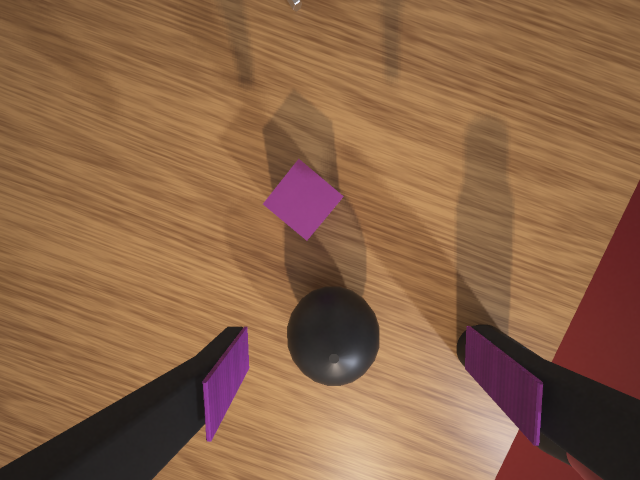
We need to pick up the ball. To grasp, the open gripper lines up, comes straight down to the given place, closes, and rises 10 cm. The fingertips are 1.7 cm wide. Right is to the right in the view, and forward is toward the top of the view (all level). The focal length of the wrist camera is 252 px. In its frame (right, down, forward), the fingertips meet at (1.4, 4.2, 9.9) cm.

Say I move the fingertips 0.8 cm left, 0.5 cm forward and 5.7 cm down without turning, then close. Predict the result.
A finger catches its edge, and pushes it aside.

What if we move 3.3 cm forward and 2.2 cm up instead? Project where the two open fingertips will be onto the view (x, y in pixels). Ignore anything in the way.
(222, 279) and (512, 276)
